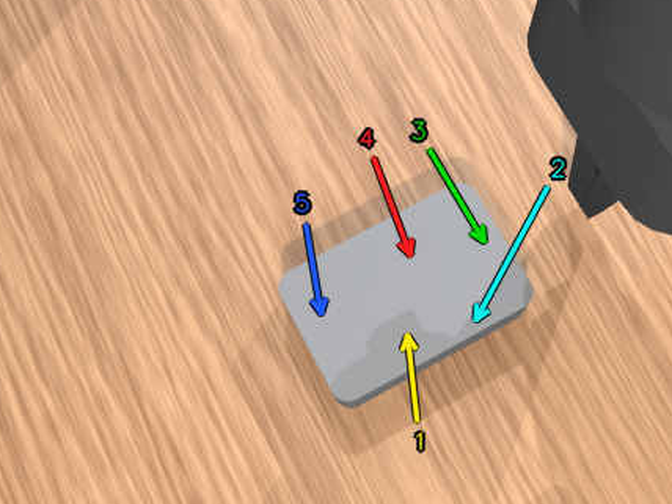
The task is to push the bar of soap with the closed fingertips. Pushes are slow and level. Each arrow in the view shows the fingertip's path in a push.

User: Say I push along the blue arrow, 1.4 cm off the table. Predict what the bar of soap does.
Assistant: It slides, and turns counterclockwise by about 25° (seen from above).
